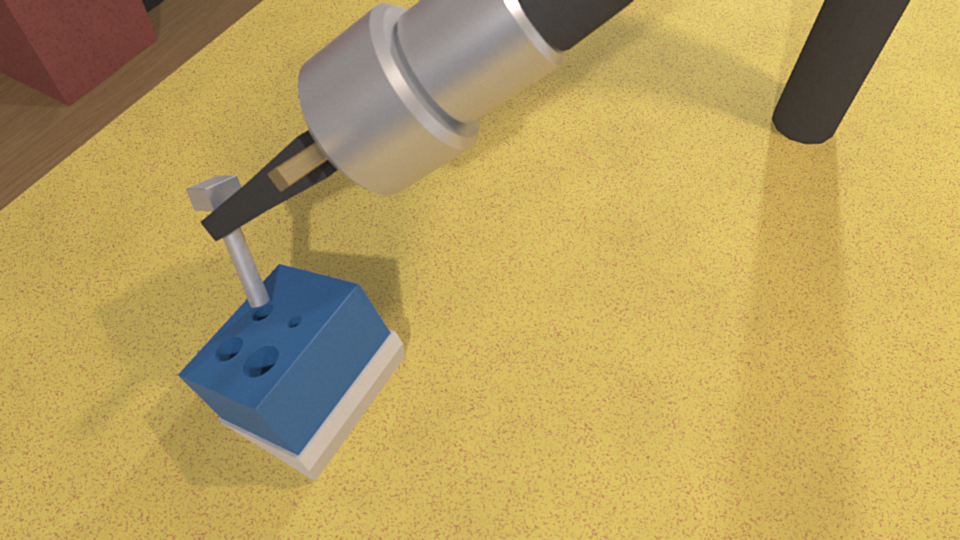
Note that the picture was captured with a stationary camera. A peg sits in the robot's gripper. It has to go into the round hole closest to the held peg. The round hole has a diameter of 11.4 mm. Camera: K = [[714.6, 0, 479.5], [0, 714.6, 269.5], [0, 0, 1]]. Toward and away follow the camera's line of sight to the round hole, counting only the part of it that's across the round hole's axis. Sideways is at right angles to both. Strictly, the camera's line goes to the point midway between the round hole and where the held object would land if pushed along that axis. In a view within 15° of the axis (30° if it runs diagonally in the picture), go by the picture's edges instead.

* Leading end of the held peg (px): [260, 302]
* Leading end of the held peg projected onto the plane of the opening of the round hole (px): [263, 306]
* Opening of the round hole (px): [262, 311]
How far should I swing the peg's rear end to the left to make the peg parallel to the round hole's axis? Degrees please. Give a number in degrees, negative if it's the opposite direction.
15
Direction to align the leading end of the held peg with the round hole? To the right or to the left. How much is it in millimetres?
2.0 mm left
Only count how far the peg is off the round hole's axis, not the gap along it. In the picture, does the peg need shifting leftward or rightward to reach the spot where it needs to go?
It needs shifting leftward.
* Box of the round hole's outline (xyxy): [252, 303, 272, 319]
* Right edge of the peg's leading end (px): [269, 298]
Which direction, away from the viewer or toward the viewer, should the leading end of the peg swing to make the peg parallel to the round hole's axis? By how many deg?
13° away
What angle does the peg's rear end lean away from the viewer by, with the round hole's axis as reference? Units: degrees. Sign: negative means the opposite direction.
13
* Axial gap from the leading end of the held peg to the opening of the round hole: 3.0 mm
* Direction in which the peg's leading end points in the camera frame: [0.24, 0.89, 0.39]
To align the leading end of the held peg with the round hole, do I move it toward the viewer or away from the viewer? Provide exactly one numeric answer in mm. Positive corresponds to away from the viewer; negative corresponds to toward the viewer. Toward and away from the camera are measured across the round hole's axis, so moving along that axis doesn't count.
-3.6
